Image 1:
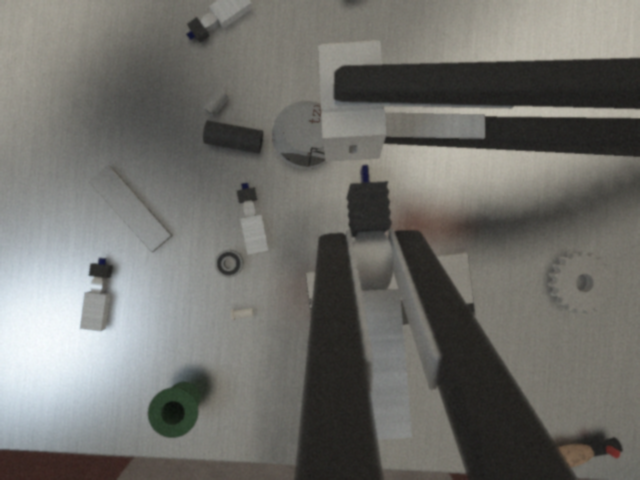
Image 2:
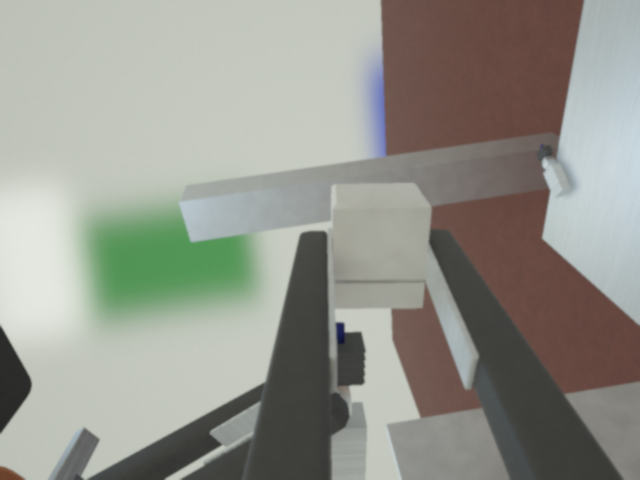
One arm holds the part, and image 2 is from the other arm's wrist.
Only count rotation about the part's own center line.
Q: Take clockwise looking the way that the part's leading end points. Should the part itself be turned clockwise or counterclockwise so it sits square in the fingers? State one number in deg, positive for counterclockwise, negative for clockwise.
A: 0
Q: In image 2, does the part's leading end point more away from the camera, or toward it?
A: Toward
